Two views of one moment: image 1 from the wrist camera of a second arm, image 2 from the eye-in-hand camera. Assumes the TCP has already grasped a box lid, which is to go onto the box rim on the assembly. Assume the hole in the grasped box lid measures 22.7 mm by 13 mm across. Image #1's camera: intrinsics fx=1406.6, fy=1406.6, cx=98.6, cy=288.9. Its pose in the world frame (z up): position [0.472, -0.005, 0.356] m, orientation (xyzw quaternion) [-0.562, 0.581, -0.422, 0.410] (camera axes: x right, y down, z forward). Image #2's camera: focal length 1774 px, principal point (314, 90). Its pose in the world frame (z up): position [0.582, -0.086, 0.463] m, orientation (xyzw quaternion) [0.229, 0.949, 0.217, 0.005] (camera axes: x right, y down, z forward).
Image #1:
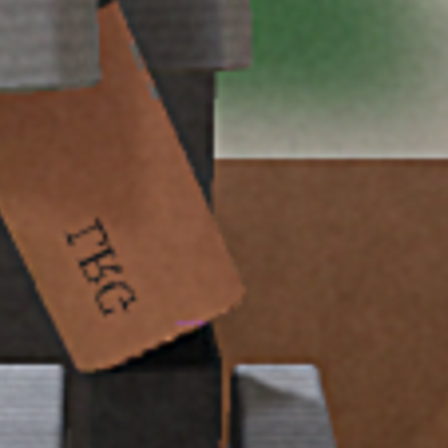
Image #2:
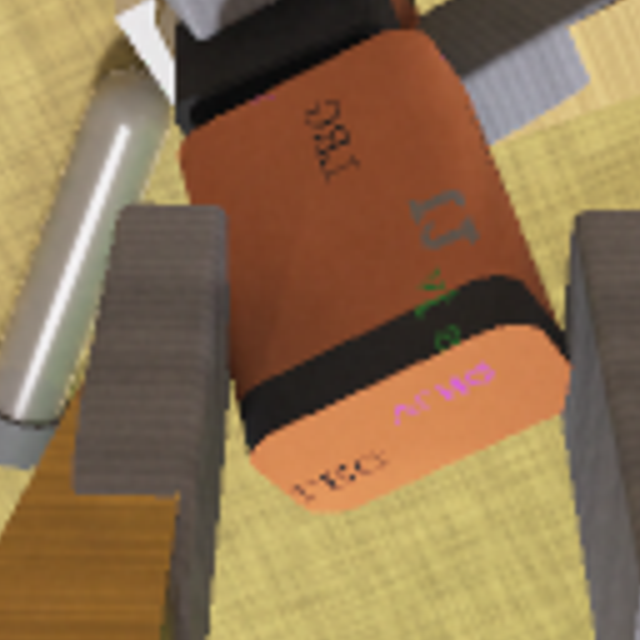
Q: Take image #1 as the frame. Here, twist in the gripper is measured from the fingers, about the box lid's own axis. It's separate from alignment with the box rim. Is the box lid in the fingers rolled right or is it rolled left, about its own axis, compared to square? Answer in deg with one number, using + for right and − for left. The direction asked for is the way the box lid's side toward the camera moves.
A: 26
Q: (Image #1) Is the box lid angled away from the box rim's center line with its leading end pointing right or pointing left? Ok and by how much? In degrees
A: right, 24°
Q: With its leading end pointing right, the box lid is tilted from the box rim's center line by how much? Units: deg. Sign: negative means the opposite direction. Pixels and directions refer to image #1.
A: 24
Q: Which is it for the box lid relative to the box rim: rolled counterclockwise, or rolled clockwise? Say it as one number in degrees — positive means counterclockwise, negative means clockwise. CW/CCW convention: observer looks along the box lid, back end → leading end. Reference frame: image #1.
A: 6
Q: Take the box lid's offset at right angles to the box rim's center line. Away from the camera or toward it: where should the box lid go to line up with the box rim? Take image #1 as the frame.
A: Away from it
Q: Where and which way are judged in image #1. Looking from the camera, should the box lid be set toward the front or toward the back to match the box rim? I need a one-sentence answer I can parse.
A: It should be set toward the back.
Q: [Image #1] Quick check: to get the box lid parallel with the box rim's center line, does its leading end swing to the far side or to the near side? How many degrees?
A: near side, 1°
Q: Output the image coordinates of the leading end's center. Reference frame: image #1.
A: (148, 304)
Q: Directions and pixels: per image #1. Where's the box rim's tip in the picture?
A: (152, 334)
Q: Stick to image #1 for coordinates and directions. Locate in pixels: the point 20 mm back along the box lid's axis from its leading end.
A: (61, 117)
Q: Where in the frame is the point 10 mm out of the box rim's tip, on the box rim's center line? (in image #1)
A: (153, 236)
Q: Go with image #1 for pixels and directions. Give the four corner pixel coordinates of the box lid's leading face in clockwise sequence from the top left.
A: (61, 306), (204, 239), (254, 302), (80, 383)
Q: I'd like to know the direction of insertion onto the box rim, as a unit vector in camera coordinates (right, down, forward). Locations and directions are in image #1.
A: [0.00, 0.96, 0.28]
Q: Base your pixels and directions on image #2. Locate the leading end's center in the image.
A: (324, 126)
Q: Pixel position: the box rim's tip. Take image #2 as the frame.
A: (298, 114)
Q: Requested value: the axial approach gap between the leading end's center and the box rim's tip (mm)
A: 3.8 mm
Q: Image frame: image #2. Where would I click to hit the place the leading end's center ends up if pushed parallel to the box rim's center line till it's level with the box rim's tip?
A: (322, 109)
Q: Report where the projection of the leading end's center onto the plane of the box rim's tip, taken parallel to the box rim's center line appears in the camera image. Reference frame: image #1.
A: (148, 341)
